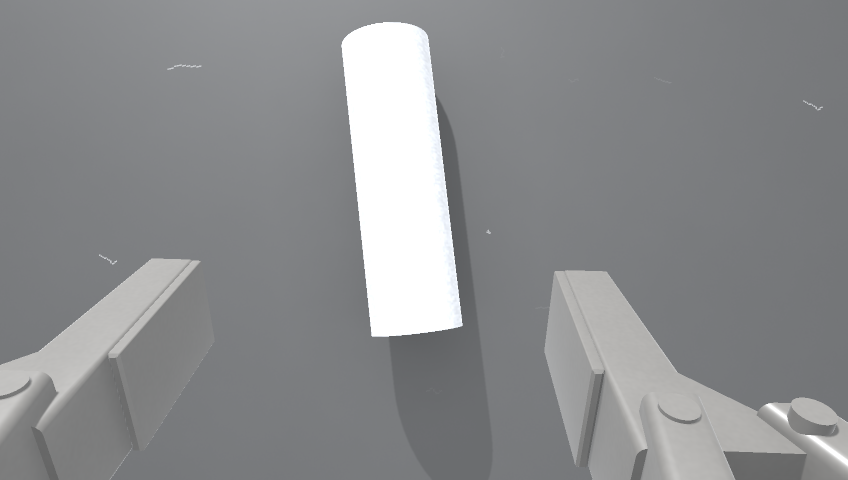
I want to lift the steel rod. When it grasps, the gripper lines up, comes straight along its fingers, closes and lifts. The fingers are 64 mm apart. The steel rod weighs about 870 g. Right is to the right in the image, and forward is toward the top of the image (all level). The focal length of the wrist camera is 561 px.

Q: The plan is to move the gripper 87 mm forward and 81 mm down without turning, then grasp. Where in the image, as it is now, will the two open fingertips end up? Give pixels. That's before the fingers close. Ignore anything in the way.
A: [312, 46] and [496, 50]

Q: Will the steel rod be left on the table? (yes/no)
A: yes

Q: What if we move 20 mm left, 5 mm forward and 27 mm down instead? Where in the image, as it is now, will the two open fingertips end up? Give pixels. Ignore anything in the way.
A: [172, 278] and [441, 286]

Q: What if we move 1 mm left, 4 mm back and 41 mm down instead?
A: [265, 316] and [512, 323]

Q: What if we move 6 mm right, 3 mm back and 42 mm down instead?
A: [297, 309] and [540, 316]

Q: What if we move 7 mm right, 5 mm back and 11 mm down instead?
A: [262, 325] and [571, 334]
